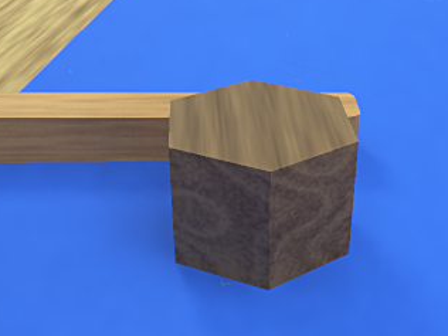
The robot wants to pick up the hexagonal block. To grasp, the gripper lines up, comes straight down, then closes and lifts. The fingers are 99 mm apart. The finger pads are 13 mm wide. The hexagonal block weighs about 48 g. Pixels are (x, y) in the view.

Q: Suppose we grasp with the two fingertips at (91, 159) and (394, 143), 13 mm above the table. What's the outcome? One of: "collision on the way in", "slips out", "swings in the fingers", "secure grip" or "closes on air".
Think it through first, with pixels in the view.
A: Way in: clear.
The fingers overlap it by 24 mm from their tips.
They meet a corner or a slope.
That's too steep for friction to hold.
Answer: slips out
